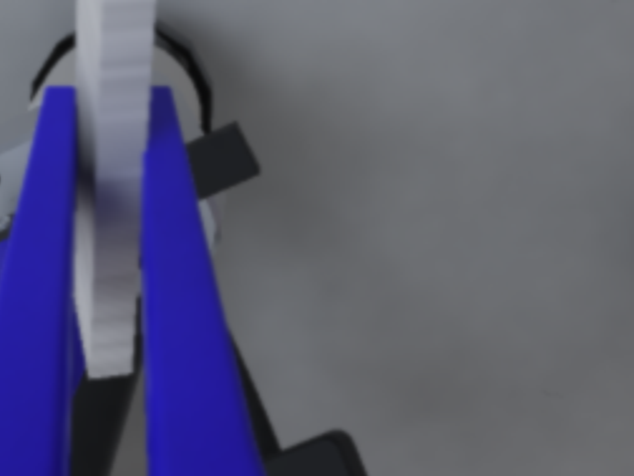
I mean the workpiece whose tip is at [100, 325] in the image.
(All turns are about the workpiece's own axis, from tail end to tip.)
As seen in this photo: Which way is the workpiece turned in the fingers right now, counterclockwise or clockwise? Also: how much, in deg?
Counterclockwise, 10 deg
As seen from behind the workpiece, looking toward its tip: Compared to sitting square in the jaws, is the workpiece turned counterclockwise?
Yes
